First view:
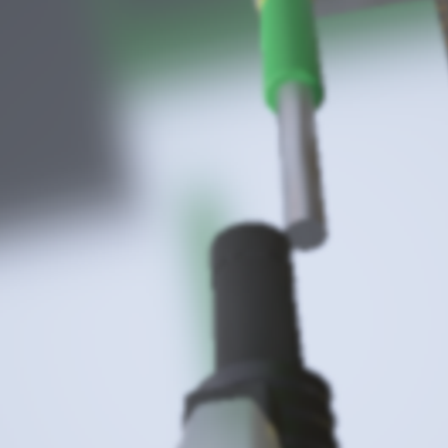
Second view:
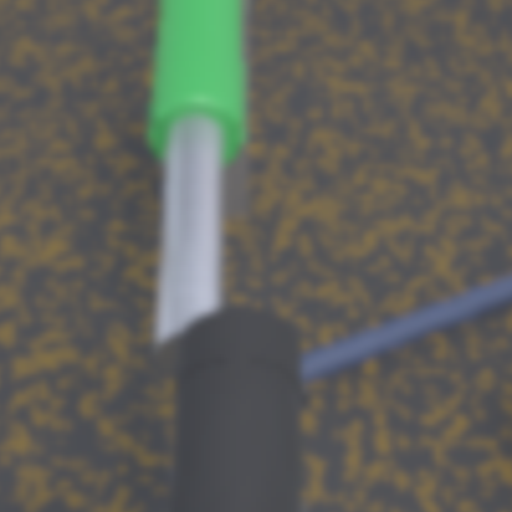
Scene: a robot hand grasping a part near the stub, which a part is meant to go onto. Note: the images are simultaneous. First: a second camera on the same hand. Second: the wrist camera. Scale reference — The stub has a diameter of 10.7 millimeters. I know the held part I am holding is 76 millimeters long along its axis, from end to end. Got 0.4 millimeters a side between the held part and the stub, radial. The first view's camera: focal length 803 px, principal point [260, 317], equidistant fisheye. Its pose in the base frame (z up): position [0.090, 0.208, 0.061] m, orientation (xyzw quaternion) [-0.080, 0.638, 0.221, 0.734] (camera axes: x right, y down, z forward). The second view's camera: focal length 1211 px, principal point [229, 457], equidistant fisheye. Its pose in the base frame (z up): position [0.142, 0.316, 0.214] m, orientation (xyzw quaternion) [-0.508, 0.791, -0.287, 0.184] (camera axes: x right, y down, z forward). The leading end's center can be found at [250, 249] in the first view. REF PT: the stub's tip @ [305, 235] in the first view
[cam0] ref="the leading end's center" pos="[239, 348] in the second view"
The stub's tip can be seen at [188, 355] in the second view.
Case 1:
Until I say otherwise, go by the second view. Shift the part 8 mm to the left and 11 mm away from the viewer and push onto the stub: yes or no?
No. Tilt the part's back end 2.6 deg toward the viewer, pivoting on its leading end. Then make that move, and guide it straight on.
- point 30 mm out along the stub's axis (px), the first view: [312, 335]
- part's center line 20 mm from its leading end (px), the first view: [256, 319]
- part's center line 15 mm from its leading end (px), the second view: [237, 430]
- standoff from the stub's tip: 10 mm
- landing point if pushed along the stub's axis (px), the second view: [239, 303]
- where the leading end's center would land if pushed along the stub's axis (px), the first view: [250, 220]
